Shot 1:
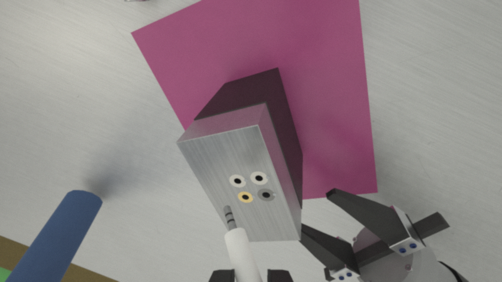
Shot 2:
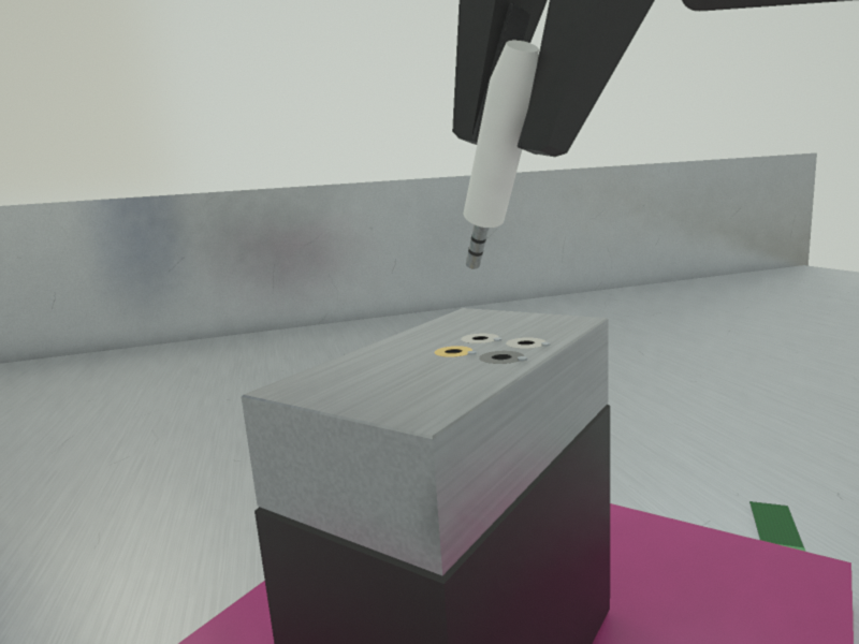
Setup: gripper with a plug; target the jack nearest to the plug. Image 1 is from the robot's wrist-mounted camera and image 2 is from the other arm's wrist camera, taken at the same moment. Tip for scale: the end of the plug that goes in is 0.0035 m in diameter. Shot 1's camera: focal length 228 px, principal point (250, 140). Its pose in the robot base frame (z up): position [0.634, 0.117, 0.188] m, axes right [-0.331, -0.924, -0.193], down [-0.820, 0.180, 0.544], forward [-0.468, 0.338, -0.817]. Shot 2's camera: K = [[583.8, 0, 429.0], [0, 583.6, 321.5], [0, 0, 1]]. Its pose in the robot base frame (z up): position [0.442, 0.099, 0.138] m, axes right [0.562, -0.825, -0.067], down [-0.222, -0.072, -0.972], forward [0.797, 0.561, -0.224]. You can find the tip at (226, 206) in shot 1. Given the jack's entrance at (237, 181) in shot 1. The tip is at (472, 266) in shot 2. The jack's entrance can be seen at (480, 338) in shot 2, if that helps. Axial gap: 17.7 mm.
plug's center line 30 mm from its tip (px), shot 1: (246, 272)
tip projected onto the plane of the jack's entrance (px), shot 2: (476, 337)
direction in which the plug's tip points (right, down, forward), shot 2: [-0.13, 0.73, 0.67]
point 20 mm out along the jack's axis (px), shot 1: (227, 210)
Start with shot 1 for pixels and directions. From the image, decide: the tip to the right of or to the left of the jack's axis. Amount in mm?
left, 0.9 mm
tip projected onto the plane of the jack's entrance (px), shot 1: (235, 181)
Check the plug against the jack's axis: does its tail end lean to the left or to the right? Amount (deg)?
right, 31.5°
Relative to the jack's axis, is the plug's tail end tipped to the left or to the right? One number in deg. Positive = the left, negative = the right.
-31.5
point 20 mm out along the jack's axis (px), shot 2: (476, 256)
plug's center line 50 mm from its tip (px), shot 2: (522, 46)
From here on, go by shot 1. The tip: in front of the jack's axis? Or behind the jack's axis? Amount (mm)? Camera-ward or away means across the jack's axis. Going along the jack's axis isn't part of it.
behind, 0.6 mm
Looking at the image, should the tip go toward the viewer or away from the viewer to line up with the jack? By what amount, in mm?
toward, 0.6 mm
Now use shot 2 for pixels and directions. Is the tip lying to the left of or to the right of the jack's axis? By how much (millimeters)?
left, 1.0 mm
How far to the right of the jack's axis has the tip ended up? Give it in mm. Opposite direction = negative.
-1.0
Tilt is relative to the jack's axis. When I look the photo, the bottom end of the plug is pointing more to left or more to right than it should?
left
